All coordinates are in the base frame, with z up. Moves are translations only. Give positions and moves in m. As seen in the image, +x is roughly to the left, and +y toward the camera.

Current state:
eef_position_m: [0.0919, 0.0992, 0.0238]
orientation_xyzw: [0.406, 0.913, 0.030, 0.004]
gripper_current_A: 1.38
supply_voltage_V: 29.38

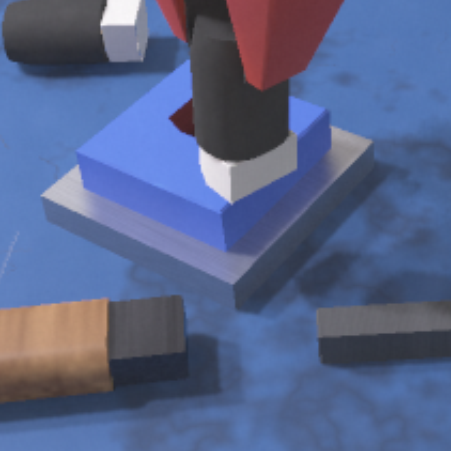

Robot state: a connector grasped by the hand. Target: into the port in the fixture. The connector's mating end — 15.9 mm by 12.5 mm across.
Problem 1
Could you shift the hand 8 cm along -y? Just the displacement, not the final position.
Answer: [0.0000, -0.0800, 0.0000]

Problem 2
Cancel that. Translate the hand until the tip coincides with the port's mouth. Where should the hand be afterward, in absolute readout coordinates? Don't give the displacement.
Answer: [0.1019, 0.0693, 0.0153]
